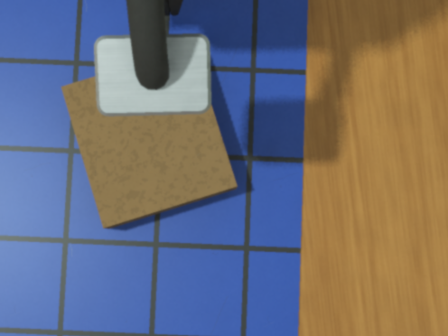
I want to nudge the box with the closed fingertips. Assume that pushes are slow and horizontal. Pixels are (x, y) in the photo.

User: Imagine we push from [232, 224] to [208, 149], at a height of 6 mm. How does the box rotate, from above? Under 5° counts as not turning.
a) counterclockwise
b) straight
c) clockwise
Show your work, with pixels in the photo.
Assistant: In the photo, it goes mostly up.
The center of mass is at [150, 139].
The push's line passes right of the center of mass.
Pushing up, right of the center of mass, turns it counterclockwise.
Answer: a
